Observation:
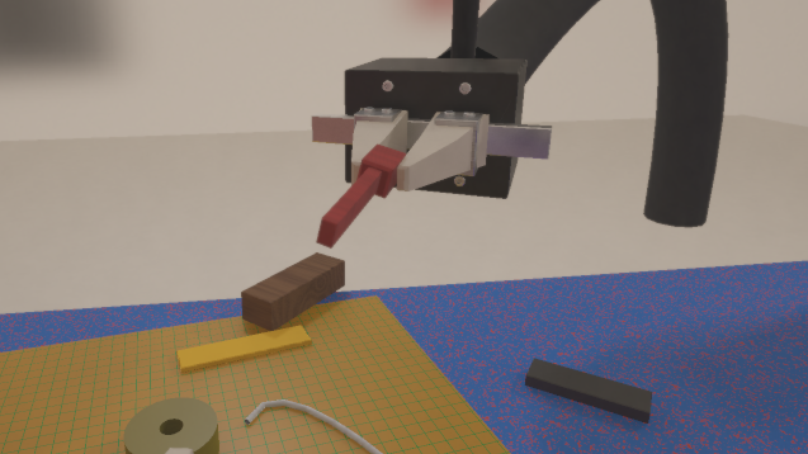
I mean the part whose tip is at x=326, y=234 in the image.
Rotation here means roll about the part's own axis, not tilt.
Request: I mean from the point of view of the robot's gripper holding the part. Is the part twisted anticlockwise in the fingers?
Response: Yes
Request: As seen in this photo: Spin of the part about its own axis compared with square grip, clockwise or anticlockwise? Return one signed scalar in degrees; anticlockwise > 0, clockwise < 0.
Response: -14.9
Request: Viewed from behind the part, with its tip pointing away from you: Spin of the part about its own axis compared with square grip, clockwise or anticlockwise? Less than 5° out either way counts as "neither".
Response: Anticlockwise
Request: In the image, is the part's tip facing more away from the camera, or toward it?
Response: Toward
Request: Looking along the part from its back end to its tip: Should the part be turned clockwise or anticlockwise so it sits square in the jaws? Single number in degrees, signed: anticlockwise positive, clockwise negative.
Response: -14.9
